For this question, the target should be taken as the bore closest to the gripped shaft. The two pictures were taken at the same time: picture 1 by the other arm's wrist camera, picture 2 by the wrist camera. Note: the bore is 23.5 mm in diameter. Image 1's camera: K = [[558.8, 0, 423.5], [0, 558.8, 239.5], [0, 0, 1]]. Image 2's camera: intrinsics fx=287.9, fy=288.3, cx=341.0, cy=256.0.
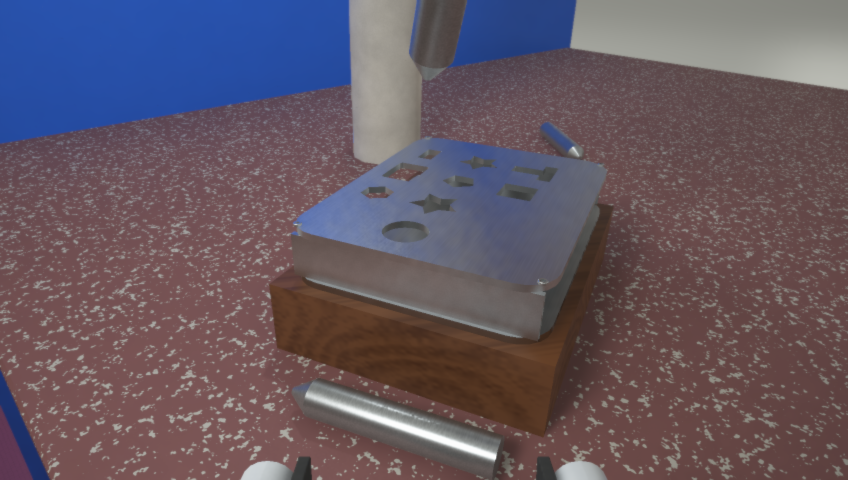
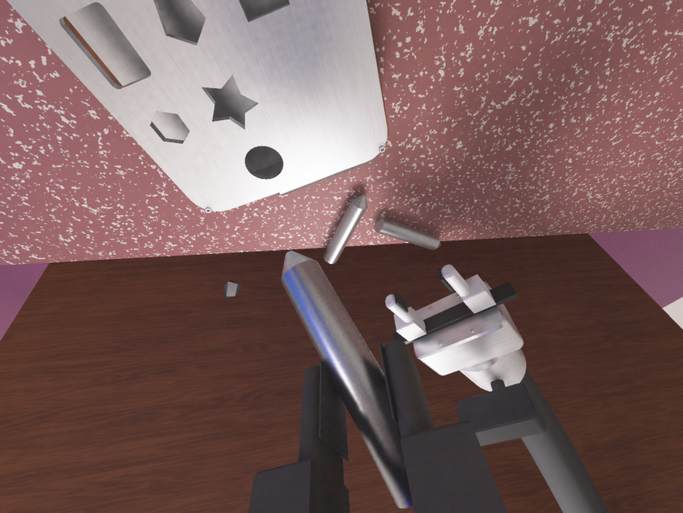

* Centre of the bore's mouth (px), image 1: [405, 231]
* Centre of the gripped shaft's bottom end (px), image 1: [427, 77]
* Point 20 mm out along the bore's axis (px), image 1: [405, 193]
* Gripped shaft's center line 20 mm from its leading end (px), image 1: [435, 34]
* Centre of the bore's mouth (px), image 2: [264, 163]
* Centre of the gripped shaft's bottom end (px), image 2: [289, 253]
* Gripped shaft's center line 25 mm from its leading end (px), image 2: [314, 298]
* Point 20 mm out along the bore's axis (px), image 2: [264, 182]
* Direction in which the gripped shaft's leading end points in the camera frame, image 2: [-0.50, -0.78, 0.37]
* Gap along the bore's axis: 75.9 mm
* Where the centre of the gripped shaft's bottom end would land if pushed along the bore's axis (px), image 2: [284, 162]
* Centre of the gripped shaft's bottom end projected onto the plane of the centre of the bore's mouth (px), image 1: [423, 239]

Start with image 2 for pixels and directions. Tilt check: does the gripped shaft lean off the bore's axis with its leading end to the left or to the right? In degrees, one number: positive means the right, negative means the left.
-22.9

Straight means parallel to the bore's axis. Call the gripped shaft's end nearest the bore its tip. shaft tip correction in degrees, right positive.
22.9

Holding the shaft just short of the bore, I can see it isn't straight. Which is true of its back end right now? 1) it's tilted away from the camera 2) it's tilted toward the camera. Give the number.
1

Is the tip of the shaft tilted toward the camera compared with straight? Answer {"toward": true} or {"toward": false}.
{"toward": true}

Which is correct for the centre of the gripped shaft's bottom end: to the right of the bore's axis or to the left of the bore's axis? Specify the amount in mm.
Right, 11.9 mm

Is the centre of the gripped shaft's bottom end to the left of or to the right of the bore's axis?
Right
